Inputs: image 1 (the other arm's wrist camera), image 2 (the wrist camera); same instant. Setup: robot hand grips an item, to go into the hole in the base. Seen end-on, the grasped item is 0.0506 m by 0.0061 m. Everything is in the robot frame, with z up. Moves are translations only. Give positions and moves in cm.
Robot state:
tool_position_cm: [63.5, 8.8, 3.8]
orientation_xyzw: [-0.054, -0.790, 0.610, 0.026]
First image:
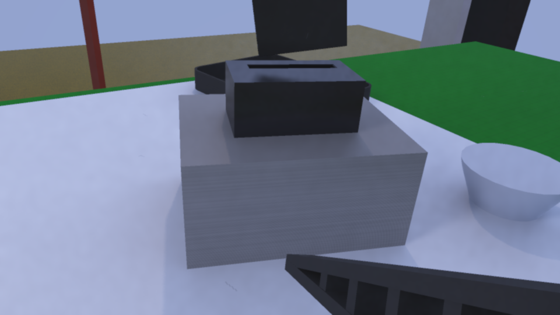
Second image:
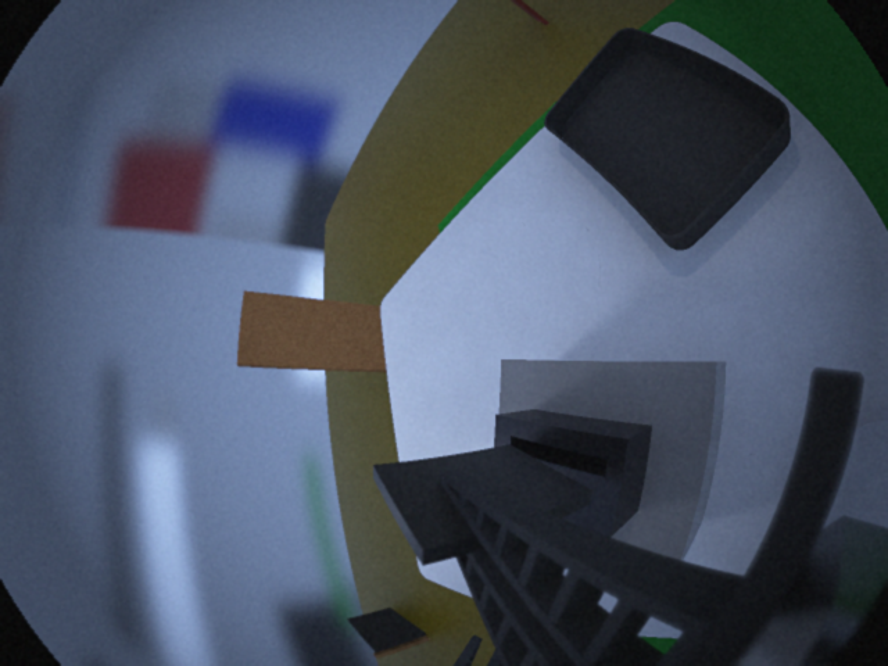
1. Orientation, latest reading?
[-0.054, -0.790, 0.610, 0.026]
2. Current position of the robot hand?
[63.5, 8.8, 3.8]
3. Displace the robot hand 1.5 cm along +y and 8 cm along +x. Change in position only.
[8.0, 1.5, 0.0]
